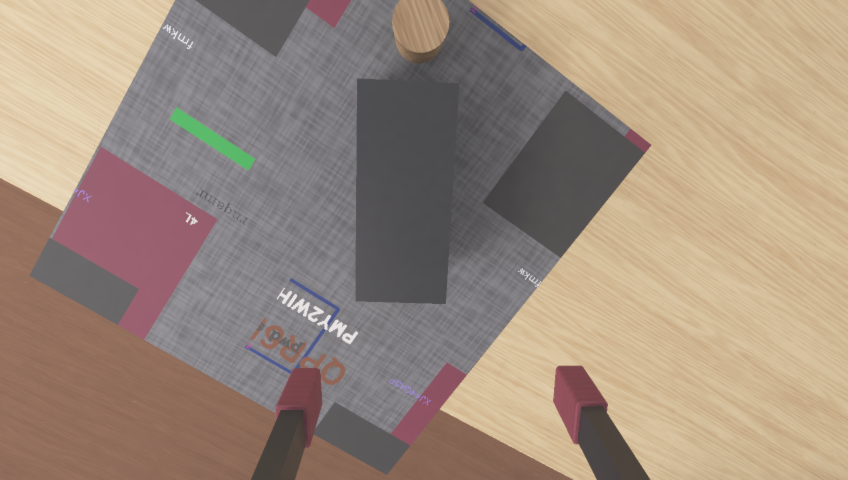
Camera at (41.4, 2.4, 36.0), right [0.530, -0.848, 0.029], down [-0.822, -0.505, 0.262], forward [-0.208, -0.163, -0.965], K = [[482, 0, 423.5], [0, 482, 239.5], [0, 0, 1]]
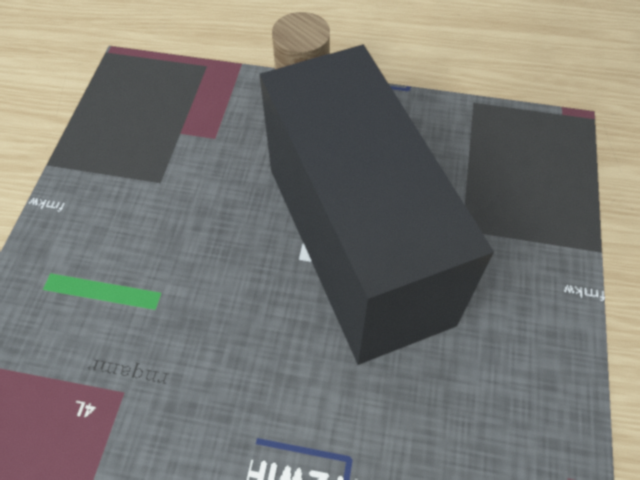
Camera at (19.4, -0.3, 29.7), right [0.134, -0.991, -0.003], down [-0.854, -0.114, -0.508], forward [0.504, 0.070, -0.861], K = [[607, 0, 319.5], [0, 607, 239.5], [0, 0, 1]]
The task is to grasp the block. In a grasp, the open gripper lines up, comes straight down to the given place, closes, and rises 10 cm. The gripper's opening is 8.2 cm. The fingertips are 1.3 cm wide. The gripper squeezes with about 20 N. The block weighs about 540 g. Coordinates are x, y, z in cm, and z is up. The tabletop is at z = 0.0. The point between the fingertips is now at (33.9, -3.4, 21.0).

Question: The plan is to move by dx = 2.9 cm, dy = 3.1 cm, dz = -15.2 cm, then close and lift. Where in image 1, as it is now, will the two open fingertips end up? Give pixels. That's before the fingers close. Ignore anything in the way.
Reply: (343, 195) and (473, 195)

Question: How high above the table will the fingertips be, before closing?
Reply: 5.8 cm

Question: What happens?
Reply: It's held firmly, and lifts cleanly.

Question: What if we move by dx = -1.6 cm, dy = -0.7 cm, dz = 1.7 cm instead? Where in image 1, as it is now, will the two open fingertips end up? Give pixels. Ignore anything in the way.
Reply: (308, 464) and (559, 460)

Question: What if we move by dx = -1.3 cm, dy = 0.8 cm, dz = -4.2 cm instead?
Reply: (308, 348) and (495, 346)

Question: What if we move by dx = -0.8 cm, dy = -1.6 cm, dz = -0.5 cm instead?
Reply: (351, 416) and (572, 413)

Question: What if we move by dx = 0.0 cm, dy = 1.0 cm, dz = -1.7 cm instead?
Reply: (306, 349) and (520, 347)
